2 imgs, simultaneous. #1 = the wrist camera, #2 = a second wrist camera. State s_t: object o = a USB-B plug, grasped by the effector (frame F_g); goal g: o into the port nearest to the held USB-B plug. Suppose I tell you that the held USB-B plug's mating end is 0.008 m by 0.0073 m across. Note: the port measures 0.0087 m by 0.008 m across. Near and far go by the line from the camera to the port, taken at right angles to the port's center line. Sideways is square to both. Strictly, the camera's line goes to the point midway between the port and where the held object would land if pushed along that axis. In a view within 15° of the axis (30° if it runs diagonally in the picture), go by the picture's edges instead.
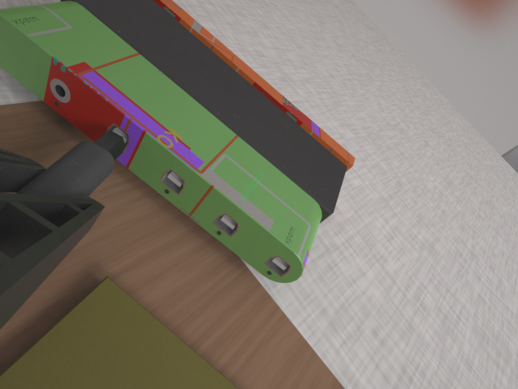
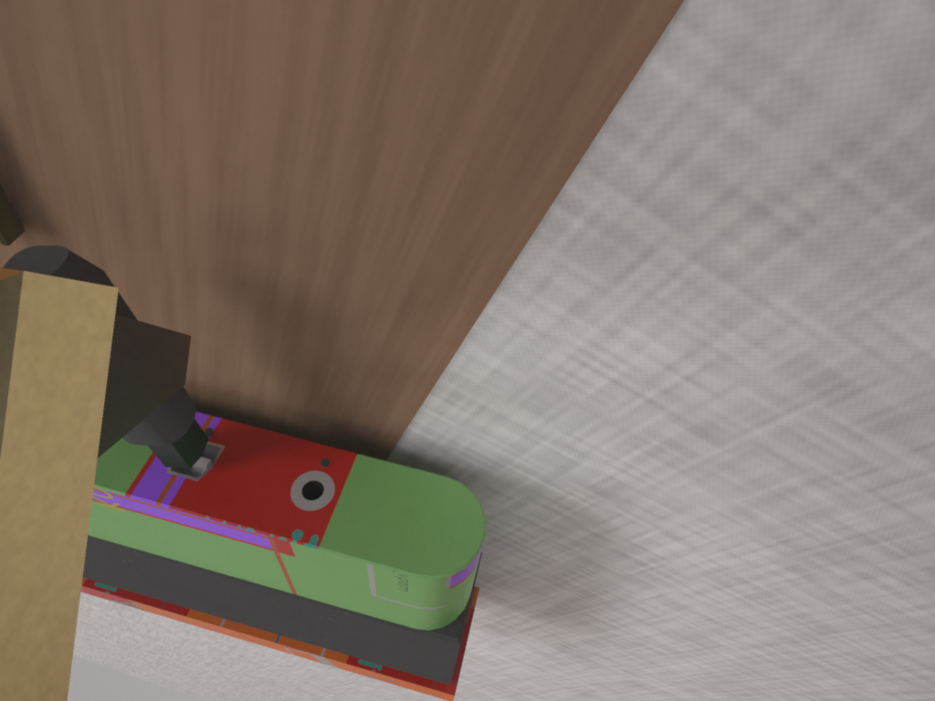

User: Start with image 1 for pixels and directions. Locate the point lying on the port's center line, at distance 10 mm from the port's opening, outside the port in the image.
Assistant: [100, 147]
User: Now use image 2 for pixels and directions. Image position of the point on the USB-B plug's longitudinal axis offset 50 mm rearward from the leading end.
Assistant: [49, 280]
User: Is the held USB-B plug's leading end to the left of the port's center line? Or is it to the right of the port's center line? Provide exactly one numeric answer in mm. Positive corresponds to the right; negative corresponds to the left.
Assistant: -1
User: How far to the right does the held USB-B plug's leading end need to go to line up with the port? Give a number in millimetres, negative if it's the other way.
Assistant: 1
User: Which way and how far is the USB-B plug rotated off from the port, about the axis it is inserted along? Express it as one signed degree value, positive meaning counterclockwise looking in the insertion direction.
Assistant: +8°
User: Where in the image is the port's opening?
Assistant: [193, 458]
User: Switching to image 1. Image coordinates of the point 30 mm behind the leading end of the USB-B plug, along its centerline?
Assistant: [63, 186]
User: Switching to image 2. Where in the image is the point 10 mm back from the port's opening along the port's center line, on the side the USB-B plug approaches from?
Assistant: [180, 434]
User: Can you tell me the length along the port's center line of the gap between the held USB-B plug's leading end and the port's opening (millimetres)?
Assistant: 3 mm
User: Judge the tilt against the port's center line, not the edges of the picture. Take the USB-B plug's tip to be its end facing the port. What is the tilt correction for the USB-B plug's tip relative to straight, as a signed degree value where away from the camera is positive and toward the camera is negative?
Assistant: +6°
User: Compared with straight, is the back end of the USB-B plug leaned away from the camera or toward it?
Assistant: Away from the camera
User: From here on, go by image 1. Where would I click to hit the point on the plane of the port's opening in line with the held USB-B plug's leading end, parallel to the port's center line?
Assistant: [119, 137]
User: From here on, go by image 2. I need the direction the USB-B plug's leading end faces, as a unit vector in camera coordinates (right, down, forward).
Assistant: [0.06, 0.65, 0.76]
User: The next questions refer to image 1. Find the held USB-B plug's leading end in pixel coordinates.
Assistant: [115, 140]
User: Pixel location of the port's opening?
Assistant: [118, 137]
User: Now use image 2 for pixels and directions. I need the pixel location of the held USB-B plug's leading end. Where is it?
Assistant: [185, 453]
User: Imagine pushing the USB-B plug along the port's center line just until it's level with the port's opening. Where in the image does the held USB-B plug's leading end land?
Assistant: [189, 459]
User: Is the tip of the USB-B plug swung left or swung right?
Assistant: It's swung right.
